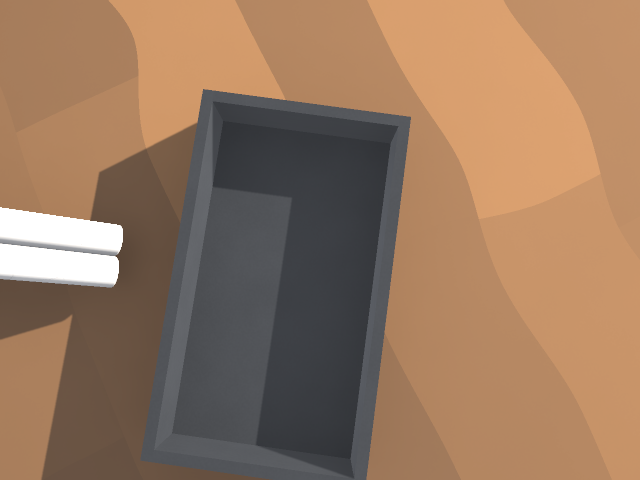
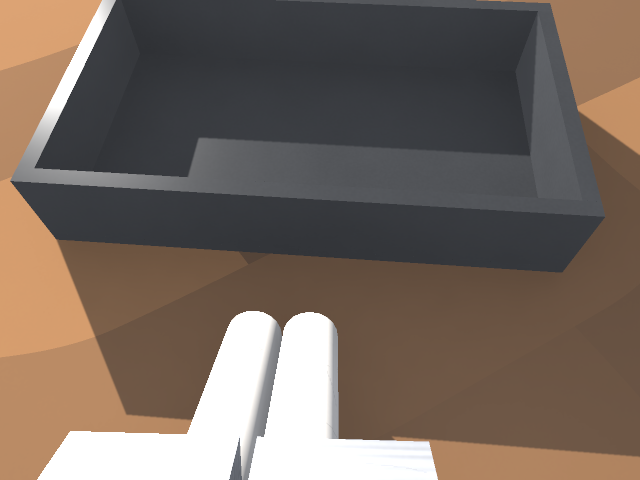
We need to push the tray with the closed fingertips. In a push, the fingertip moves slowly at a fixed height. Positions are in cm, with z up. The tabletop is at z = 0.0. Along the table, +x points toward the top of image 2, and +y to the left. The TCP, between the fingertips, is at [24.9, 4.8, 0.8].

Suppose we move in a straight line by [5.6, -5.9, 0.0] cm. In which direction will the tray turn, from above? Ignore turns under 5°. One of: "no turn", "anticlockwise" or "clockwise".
anticlockwise

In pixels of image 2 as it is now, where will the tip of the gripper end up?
[509, 146]

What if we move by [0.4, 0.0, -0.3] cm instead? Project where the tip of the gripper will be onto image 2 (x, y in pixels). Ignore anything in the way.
[284, 333]

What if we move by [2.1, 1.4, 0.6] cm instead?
[221, 247]
